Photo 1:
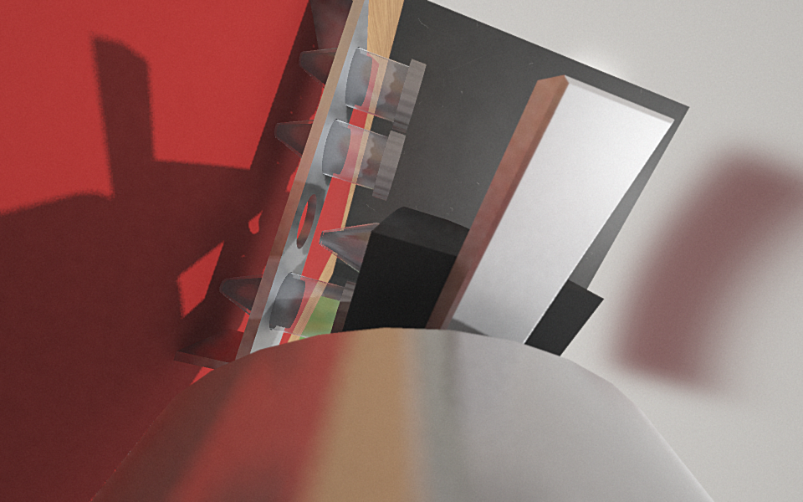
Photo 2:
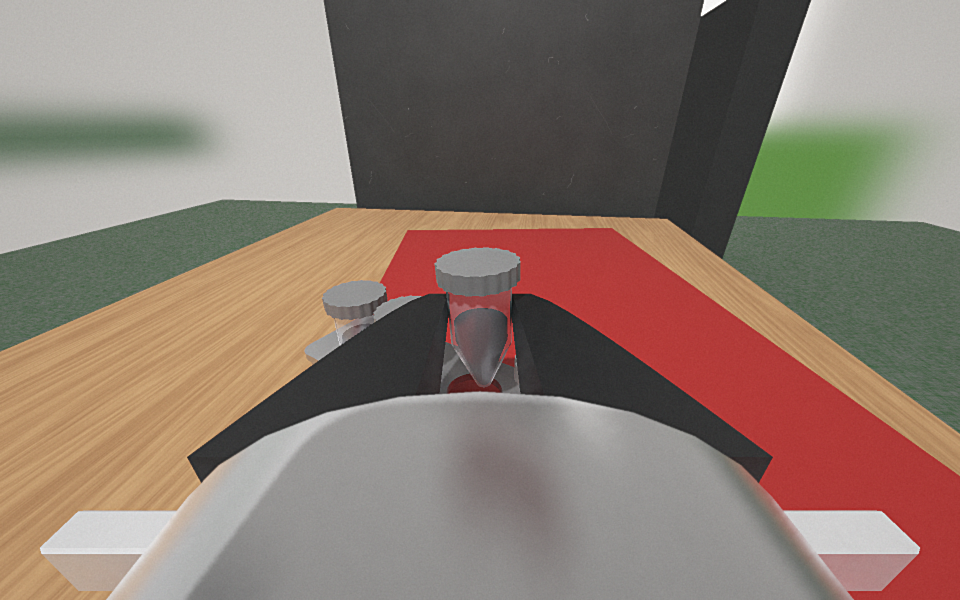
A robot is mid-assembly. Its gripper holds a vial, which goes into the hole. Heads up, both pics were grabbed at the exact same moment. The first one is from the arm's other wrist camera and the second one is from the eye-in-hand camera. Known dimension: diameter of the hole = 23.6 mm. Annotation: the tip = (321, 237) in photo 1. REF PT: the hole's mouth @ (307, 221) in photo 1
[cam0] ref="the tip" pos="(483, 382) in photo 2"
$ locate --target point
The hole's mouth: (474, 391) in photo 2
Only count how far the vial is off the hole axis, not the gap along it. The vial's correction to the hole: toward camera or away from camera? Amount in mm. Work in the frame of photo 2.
Away from camera, 3 mm.
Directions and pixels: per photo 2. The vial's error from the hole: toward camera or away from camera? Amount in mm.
Toward camera, 3 mm.
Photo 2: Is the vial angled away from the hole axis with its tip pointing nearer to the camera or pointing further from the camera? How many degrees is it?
1° nearer
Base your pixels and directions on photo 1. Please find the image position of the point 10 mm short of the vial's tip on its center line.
(345, 243)
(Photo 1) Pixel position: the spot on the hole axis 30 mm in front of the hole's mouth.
(376, 242)
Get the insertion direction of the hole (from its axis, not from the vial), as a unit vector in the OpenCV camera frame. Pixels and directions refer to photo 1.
[-0.95, -0.28, -0.12]
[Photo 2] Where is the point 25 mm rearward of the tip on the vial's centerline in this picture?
(481, 329)
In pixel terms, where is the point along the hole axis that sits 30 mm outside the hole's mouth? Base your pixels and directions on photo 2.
(474, 331)
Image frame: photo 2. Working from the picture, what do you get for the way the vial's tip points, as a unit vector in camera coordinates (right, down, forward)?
[0.05, 0.90, 0.44]
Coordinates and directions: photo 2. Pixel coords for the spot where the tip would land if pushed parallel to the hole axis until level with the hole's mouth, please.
(483, 396)
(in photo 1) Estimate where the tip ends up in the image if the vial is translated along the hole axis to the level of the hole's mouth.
(303, 232)
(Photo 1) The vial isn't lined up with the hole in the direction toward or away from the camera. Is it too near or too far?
Too near
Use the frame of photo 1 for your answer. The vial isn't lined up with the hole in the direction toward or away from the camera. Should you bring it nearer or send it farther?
Farther
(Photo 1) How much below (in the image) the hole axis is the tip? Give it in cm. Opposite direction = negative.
0.5
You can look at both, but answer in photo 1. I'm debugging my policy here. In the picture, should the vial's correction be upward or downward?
Upward
